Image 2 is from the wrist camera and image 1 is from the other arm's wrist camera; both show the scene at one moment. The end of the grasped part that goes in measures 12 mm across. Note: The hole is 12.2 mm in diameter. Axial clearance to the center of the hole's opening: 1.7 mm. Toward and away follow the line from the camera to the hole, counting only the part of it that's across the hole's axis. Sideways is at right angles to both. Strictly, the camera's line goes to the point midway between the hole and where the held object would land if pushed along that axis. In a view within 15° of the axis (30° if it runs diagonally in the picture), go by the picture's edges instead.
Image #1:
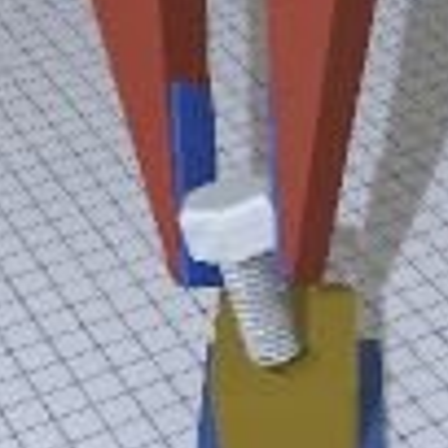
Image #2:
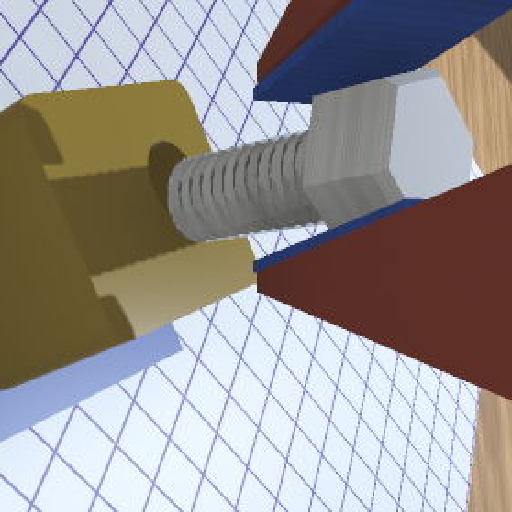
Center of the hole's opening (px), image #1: (291, 357)
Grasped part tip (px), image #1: (275, 351)
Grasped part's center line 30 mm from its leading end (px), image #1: (235, 225)
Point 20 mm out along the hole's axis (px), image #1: (284, 285)
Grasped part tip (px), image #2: (195, 200)
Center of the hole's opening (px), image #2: (176, 182)
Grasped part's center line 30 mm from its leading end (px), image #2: (379, 164)
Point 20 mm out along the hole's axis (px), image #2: (297, 122)
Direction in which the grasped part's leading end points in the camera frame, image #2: [-0.71, 0.00, 0.71]
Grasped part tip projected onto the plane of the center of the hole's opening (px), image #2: (185, 205)
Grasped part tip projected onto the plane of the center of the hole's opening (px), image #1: (276, 357)
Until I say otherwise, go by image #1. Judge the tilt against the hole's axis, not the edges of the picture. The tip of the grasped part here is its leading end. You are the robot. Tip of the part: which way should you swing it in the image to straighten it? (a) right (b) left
b
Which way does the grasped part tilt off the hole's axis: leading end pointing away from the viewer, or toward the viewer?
Toward
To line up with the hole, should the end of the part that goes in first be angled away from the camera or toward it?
away
